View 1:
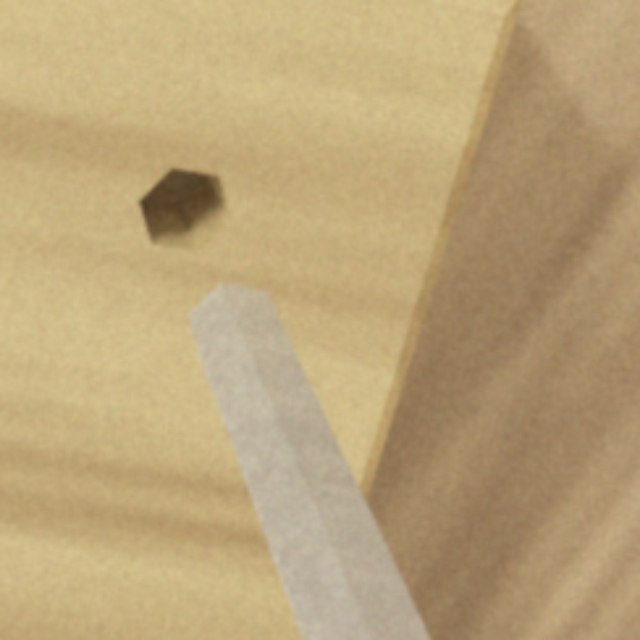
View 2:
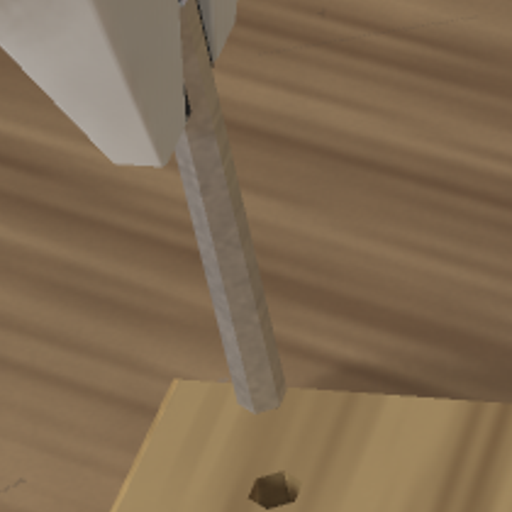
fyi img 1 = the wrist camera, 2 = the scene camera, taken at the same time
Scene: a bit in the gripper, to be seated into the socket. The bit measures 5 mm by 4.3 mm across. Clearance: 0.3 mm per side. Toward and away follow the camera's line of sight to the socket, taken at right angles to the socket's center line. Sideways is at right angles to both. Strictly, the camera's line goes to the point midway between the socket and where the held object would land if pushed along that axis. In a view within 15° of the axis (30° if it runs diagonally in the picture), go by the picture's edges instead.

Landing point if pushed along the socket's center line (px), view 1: [181, 221]
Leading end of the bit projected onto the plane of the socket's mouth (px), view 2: [282, 490]
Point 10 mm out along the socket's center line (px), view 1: [224, 286]

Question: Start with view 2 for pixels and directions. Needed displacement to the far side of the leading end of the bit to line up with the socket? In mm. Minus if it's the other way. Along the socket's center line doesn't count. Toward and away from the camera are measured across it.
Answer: 0
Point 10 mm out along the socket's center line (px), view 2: [260, 417]
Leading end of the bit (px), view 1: [232, 321]

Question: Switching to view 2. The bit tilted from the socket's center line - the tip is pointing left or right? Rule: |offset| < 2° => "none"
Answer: none
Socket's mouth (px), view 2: [275, 490]
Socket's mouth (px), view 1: [185, 210]
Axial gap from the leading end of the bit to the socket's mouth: 13 mm
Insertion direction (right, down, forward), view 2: [0.03, 0.78, 0.62]
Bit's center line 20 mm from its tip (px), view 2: [226, 249]
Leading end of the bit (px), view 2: [262, 398]

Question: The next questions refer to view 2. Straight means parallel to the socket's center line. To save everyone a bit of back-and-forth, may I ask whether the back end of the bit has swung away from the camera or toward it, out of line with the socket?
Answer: Toward

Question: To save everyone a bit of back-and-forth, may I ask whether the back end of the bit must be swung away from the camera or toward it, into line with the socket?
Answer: Away
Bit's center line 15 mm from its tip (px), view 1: [295, 474]

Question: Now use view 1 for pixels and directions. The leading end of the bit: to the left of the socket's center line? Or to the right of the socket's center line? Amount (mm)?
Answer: 0 mm

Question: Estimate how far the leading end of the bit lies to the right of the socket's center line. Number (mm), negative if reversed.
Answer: 0
